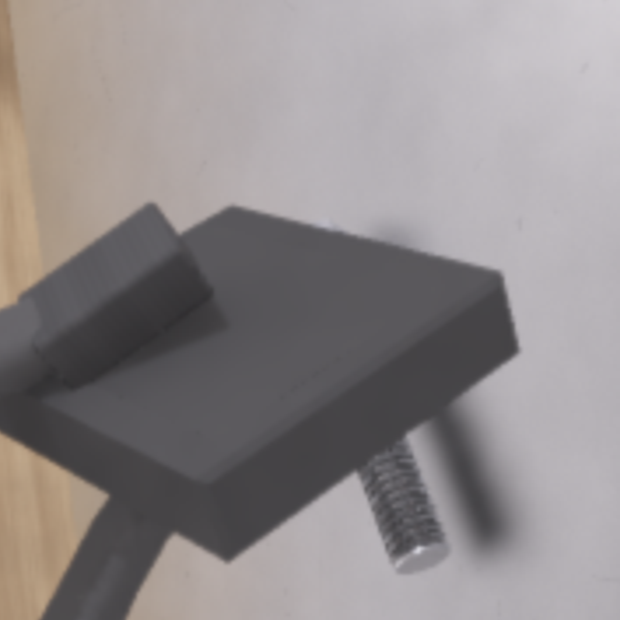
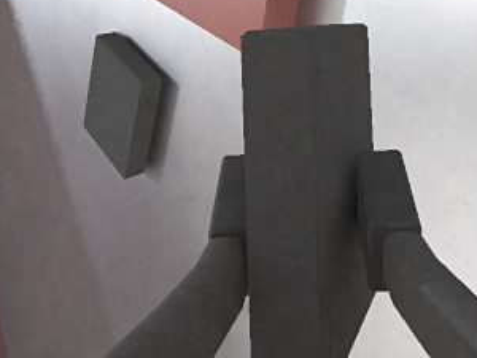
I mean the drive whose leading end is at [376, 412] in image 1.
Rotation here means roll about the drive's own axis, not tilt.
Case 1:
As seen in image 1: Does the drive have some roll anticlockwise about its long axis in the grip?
no

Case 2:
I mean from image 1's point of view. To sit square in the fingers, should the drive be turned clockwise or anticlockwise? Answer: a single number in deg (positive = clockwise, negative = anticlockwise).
-17

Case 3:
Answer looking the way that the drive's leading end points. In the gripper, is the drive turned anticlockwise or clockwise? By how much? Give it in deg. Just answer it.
anticlockwise, 17°

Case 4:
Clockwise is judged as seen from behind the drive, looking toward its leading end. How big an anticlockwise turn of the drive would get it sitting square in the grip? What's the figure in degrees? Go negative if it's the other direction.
-17

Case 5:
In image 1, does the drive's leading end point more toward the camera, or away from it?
toward
